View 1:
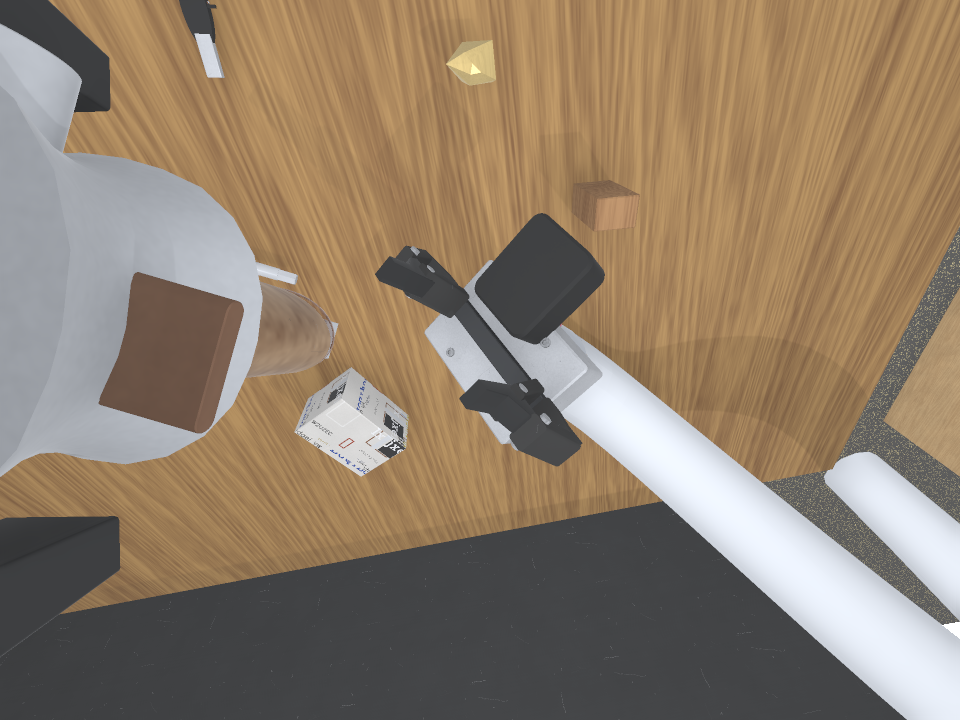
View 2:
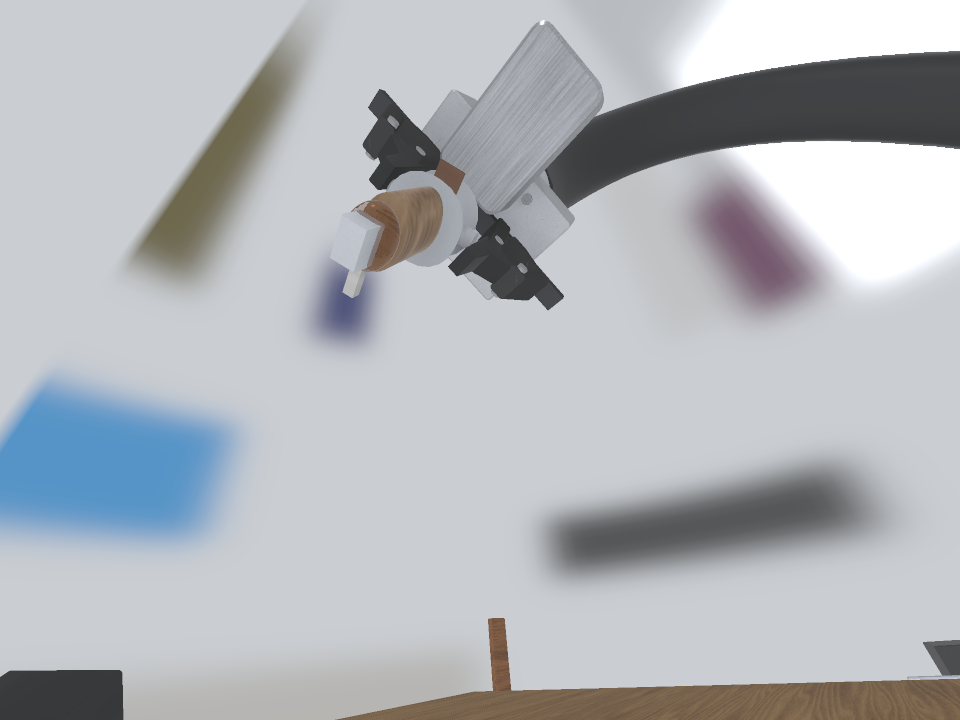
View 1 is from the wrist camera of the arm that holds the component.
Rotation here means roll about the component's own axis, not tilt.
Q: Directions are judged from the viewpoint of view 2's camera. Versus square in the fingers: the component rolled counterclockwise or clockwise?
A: counterclockwise

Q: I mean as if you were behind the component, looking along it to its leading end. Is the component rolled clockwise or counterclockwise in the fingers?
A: clockwise

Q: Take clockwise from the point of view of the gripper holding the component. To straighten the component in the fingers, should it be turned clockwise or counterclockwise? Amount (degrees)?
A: 17° counterclockwise

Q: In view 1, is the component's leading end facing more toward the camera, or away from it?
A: away

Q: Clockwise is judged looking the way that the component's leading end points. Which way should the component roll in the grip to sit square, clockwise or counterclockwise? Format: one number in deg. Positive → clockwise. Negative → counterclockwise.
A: -17
